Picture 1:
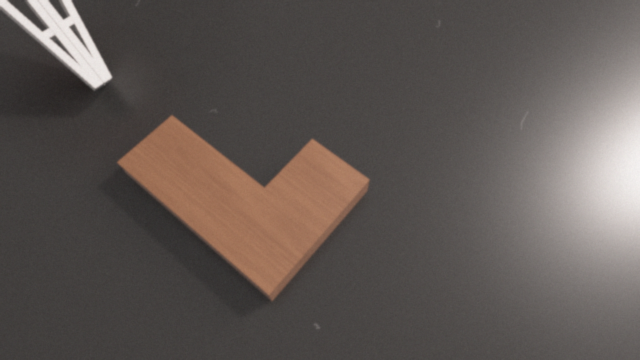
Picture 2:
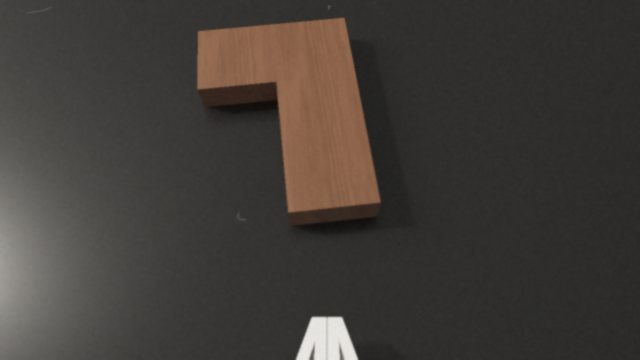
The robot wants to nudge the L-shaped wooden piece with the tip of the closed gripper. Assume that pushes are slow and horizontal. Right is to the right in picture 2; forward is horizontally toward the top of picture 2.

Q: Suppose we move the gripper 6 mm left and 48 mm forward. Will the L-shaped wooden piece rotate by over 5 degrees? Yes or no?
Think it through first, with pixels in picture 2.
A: The push goes from (326, 342) to (305, 187).
In picture 2, it goes mostly up.
The center of mass is at (297, 99).
The push's line passes through the center of mass.
Pushing up, through the center of mass, slides it with almost no turn.
Answer: No

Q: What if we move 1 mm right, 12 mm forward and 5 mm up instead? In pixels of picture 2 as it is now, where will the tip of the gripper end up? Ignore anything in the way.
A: (331, 294)
